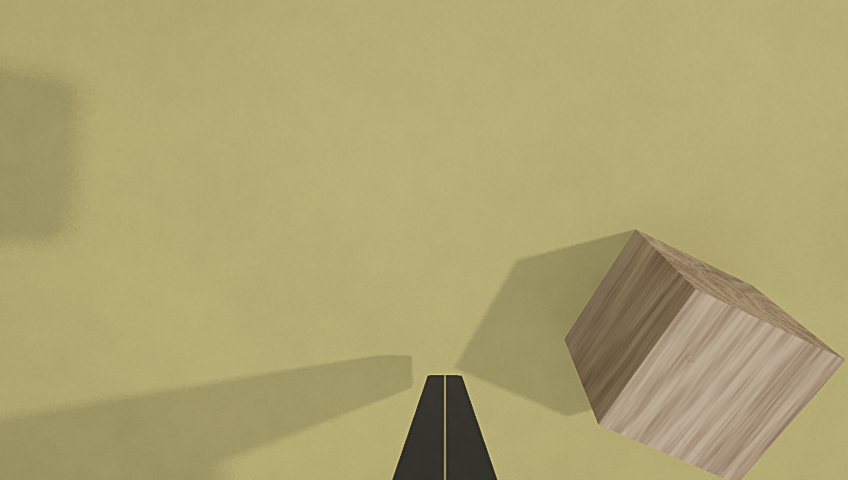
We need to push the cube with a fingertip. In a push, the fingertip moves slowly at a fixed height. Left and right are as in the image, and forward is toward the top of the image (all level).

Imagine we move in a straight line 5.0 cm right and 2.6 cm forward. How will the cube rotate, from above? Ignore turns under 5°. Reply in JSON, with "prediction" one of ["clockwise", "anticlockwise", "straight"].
{"prediction": "clockwise"}
